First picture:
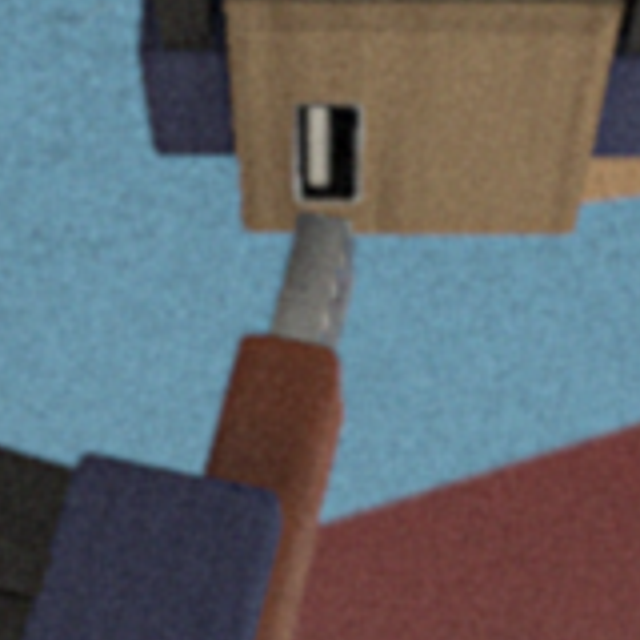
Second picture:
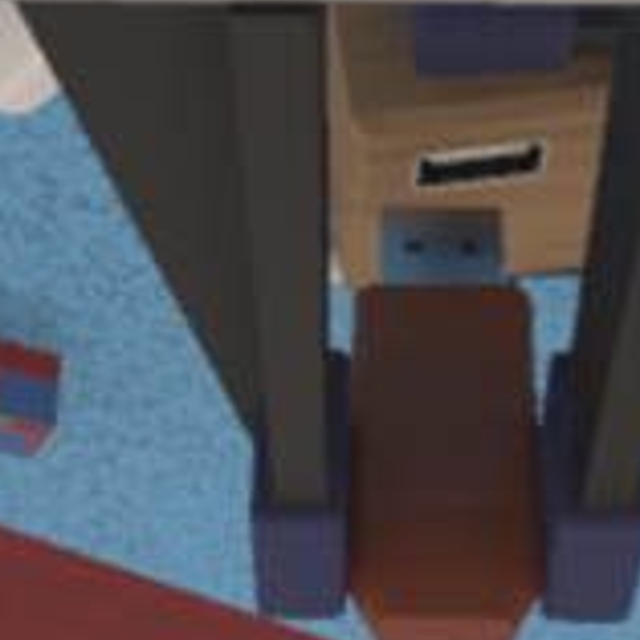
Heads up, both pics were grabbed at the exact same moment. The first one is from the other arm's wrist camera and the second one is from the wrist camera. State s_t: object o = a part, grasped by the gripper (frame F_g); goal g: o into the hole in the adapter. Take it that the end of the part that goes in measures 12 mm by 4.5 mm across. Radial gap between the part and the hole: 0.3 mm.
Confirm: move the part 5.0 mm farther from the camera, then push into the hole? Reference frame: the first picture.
Not yet. That move goes the wrong way. Swing the part's rear end 13° right and 10° closer to the camera, pivoting on its tip. Move the part 5.0 mm closer to the camera. Then push it straight in.
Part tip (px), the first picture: (328, 246)
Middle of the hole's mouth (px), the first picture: (328, 154)
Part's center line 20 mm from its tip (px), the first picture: (271, 466)
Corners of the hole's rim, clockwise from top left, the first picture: (297, 104), (359, 105), (357, 200), (299, 200)
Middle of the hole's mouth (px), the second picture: (479, 165)
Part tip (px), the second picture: (440, 222)
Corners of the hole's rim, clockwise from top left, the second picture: (419, 157), (545, 141), (538, 173), (415, 188)
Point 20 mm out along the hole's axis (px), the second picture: (515, 342)
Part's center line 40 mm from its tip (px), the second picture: (444, 551)
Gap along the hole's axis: 5.9 mm
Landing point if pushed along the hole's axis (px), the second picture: (430, 171)
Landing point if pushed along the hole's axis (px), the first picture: (328, 190)
